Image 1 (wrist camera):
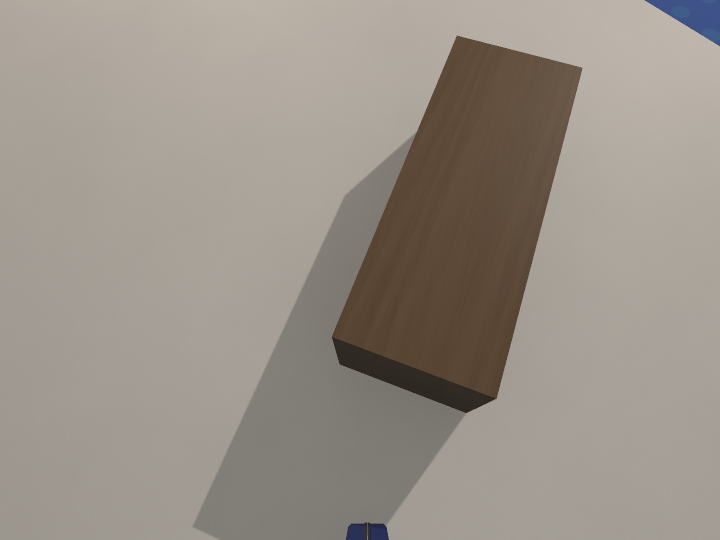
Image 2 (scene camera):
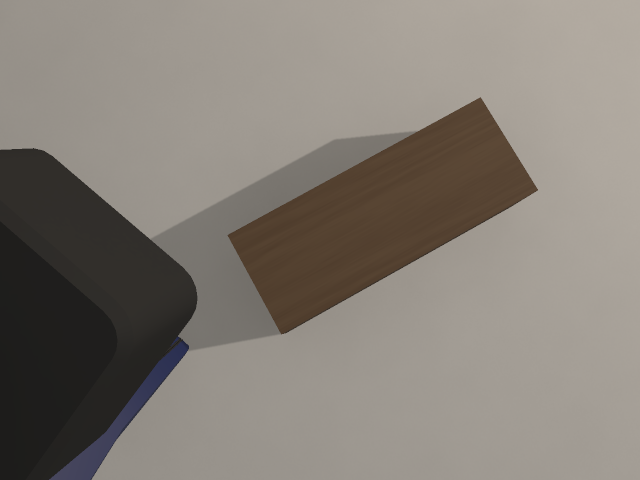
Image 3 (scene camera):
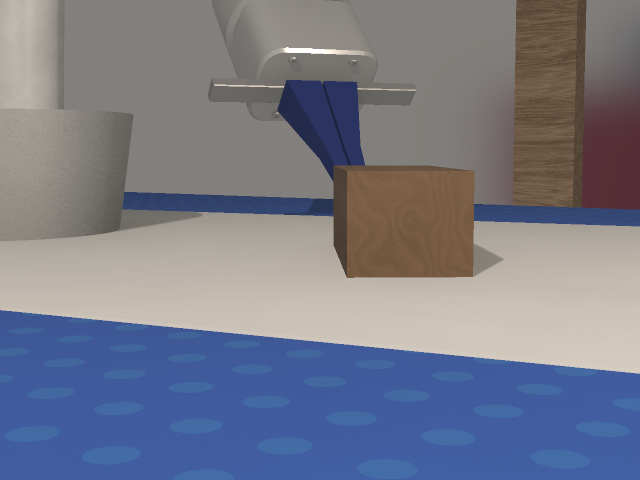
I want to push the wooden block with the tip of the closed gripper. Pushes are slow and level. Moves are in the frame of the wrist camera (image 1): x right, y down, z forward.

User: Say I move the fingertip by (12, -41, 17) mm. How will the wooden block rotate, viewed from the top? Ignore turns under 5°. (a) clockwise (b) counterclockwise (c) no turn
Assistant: c
